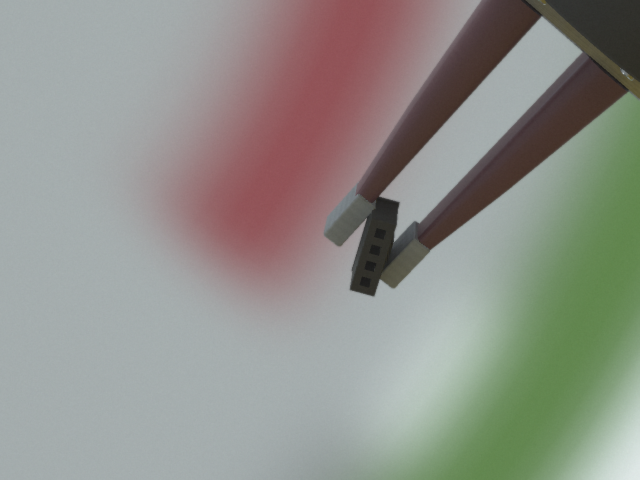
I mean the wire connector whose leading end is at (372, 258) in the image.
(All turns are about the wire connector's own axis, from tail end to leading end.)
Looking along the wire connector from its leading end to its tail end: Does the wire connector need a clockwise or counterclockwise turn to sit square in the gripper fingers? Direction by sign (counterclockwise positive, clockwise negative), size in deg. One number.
-24
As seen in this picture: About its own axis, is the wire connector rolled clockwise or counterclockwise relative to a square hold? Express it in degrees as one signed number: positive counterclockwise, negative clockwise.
24
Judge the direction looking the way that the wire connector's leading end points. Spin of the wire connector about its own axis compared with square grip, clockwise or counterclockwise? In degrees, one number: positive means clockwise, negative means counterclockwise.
24
